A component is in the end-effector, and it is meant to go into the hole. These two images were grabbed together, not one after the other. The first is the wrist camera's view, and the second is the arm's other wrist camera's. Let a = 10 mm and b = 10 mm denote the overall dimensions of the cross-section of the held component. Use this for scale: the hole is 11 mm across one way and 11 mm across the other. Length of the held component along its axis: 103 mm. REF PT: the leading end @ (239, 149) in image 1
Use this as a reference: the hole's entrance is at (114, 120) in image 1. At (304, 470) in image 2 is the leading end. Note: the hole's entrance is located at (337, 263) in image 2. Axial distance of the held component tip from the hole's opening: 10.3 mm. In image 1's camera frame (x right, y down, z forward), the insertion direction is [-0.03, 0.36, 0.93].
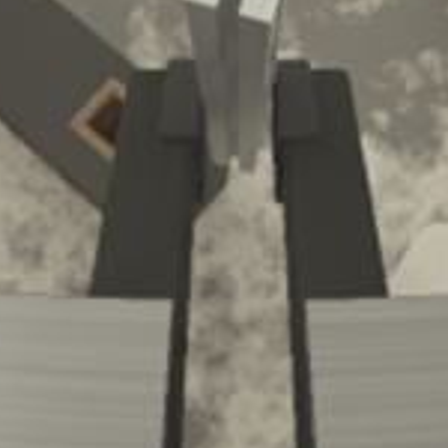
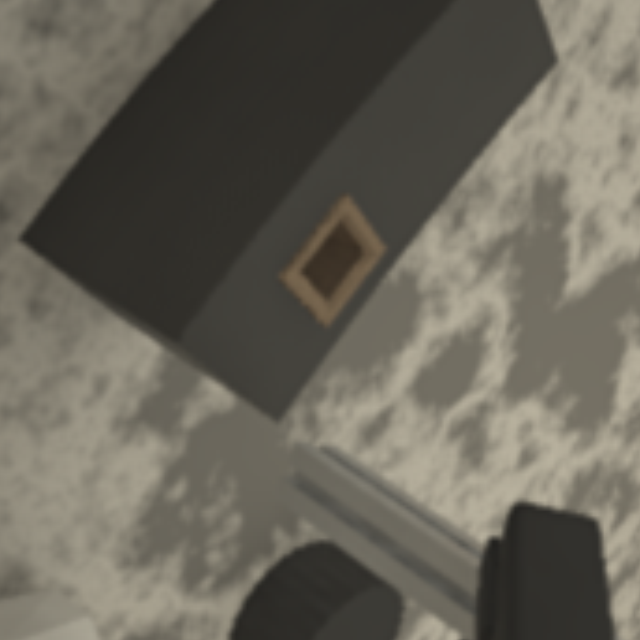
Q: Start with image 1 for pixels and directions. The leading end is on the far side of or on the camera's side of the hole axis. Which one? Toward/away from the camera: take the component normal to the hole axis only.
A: camera's side
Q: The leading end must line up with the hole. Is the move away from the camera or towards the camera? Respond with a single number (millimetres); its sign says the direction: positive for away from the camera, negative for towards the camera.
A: 15.5
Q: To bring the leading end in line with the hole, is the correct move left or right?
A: left
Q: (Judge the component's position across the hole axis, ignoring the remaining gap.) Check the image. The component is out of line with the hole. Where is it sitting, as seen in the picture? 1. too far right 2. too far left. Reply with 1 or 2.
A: 1
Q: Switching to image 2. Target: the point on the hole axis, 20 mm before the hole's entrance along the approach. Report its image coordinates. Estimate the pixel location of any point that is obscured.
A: (428, 311)
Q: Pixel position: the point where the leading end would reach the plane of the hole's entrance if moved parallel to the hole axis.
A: (263, 442)
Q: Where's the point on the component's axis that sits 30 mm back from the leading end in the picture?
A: (433, 561)
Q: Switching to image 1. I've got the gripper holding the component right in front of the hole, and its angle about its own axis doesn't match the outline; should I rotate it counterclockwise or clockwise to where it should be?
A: Rotate it 23° clockwise.
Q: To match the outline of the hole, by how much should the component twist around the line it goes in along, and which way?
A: Clockwise, 23°.
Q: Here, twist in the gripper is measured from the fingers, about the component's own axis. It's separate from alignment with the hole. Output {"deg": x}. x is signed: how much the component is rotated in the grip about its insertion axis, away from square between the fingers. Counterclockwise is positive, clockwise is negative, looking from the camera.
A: {"deg": -17}
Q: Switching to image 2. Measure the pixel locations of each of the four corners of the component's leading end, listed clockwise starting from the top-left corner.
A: (294, 442), (334, 444), (313, 496), (273, 496)
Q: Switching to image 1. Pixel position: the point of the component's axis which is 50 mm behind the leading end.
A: (239, 94)
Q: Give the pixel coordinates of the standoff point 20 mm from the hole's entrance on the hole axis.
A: (104, 96)
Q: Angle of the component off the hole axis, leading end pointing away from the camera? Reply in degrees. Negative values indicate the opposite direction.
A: 3
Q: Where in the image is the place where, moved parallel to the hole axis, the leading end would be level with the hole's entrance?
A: (238, 159)
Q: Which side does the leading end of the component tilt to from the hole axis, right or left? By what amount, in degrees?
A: right, 2 deg
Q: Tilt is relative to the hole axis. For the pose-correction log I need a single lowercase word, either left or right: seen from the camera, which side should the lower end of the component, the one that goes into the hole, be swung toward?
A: left
